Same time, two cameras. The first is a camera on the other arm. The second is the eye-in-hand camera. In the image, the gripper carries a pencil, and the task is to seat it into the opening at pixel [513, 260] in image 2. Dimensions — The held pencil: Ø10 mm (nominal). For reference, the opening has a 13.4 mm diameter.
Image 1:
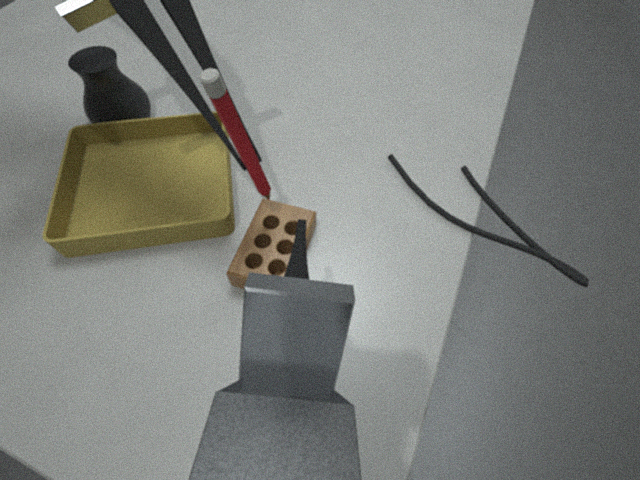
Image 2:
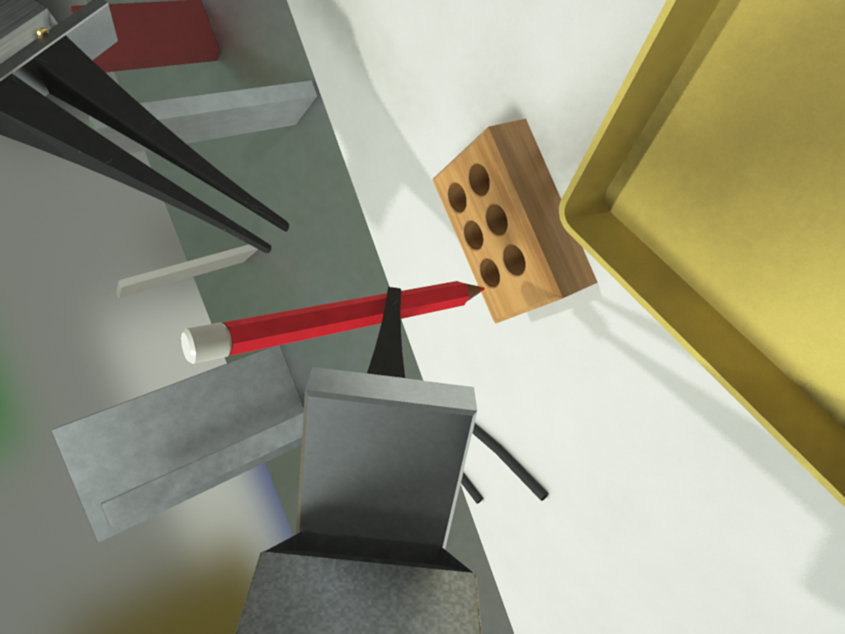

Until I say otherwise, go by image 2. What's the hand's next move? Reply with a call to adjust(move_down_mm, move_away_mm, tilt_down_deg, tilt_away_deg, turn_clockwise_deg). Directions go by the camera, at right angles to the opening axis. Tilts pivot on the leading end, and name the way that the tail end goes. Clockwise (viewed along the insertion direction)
adjust(-6.2, 2.1, 8, 7, 0)
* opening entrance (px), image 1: (271, 222)
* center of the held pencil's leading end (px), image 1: (269, 199)
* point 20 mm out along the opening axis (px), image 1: (268, 207)
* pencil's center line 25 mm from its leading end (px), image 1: (259, 180)
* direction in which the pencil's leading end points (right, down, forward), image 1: [0.14, 0.44, 0.89]
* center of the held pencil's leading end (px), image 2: (484, 288)
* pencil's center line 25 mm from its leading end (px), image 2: (434, 298)
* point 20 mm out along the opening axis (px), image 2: (476, 274)
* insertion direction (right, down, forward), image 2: [0.80, -0.33, 0.50]
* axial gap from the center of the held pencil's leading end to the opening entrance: 21 mm
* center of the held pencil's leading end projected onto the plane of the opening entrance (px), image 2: (521, 273)
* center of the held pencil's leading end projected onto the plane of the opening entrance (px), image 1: (271, 215)

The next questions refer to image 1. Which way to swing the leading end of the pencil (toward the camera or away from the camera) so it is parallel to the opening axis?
toward

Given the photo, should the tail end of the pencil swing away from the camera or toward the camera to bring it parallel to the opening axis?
away

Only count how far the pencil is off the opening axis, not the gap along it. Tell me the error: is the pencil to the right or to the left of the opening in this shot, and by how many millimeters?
To the right, 1 millimeter

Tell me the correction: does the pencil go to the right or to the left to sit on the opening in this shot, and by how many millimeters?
To the left, 1 millimeter
